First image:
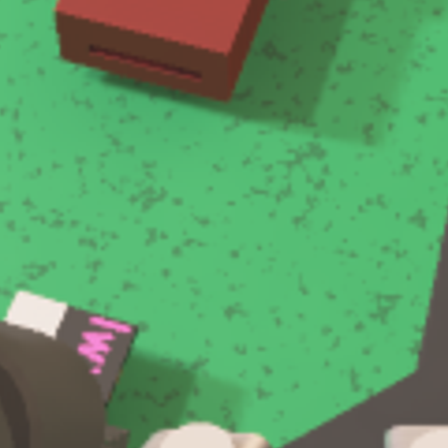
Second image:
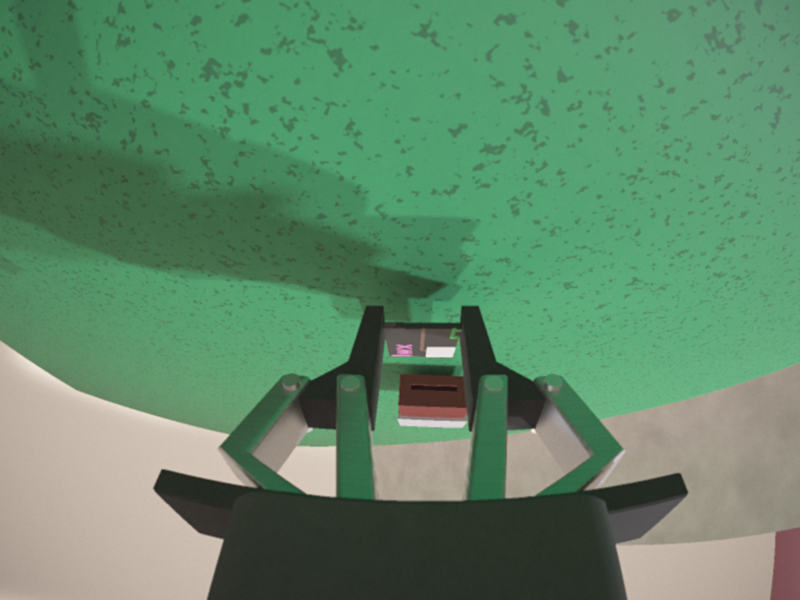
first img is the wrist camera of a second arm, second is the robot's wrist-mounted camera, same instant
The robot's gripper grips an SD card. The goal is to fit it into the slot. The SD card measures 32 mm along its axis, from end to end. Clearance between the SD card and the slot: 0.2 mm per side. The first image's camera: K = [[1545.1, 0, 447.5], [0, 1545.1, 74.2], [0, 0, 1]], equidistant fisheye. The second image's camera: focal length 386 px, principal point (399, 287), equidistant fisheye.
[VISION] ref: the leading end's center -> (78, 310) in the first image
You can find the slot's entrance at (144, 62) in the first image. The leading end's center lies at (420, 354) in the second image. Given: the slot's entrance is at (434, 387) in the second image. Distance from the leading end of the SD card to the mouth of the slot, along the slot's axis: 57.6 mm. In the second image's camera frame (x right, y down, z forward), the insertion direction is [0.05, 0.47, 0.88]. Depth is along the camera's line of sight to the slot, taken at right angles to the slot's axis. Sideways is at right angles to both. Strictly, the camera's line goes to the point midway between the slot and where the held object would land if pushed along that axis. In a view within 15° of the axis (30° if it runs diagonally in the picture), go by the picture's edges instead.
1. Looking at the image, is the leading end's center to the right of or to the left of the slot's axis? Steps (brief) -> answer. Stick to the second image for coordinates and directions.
Leading end at (420, 354), slot at (434, 387)
Gap along the axis ≈ 57.6 mm
Pushed straight in, it lands at (420, 388)
Its miss has a component of 13.4 px to the left
Scale that way ≈ 1.92 px/mm
Offset = 13.4 / 1.92 = 7.0 mm
Answer: Left
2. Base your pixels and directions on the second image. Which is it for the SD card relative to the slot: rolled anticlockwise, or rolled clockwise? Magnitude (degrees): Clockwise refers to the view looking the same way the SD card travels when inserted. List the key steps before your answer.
Across its leading end, its midline runs from (389, 353) to (452, 354)
Matched to the slot, that would run from (389, 352) to (452, 355)
So it's rolled about 2° anticlockwise
Answer: 2° anticlockwise
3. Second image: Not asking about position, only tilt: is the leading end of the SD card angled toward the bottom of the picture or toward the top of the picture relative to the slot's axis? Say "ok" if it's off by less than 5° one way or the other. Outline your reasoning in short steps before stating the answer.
Leading end at (420, 354)
30 mm back along its center line: (422, 327)
If it were straight, that would be at (420, 324)
The difference has a component of 3.6 px toward the bottom of the picture
At about 2.99 px/mm, that's 3.6 / 2.99 = 1.2 mm
Its rear end leans asin(1.2 / 30) = 2° that way, so its leading end points toward the top of the picture
Answer: ok
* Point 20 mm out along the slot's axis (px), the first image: (110, 140)
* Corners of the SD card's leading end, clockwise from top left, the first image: (18, 289), (138, 324), (139, 330), (20, 295)
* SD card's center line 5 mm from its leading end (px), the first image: (68, 332)
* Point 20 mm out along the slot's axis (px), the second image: (435, 378)
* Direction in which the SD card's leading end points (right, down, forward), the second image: [0.03, 0.43, 0.90]
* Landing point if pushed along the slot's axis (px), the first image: (175, 69)
